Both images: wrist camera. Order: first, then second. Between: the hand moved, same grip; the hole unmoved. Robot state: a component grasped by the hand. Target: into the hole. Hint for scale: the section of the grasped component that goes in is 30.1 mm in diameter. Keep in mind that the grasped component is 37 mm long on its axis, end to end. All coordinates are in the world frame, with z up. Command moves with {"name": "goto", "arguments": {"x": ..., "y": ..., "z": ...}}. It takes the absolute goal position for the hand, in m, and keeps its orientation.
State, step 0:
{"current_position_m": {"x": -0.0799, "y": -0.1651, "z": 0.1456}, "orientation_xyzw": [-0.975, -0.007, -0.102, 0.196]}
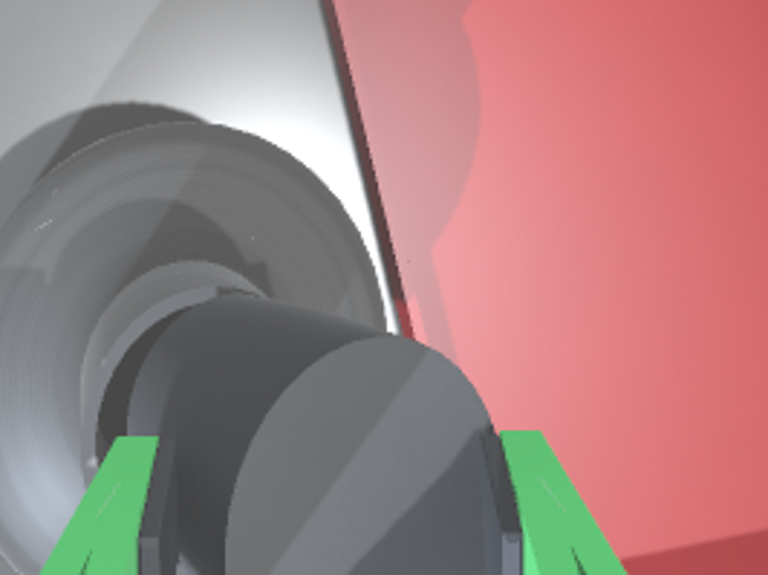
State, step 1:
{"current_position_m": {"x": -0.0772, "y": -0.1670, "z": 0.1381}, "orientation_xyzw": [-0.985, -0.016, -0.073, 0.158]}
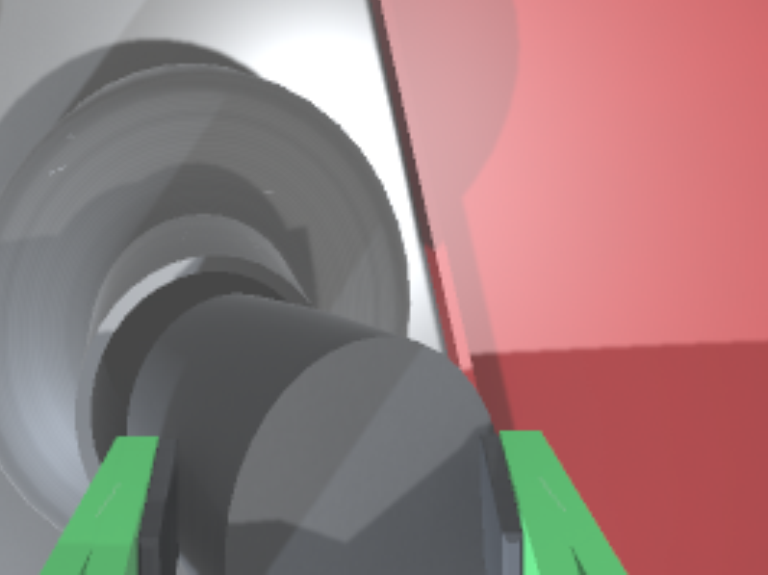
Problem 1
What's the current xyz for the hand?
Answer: {"x": -0.0772, "y": -0.1670, "z": 0.1381}

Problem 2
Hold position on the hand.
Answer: {"name": "goto", "arguments": {"x": -0.0772, "y": -0.1670, "z": 0.1381}}
